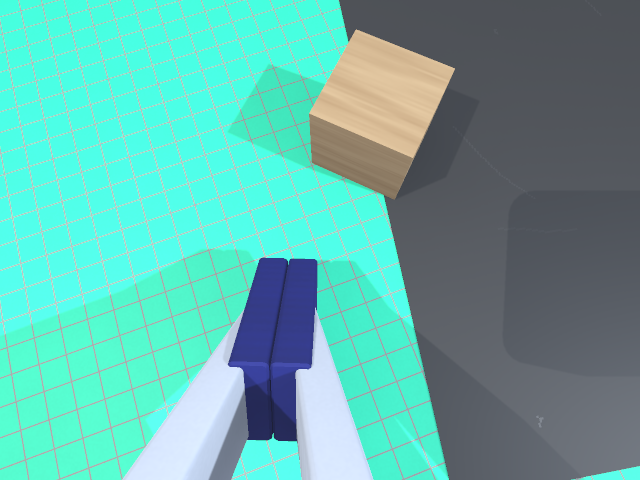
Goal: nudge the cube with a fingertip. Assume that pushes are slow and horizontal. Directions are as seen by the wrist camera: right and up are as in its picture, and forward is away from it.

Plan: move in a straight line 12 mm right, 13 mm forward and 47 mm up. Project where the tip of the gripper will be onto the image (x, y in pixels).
[329, 134]

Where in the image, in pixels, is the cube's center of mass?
[376, 120]

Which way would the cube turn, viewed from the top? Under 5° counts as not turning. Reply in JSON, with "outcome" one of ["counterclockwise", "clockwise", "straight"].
{"outcome": "clockwise"}
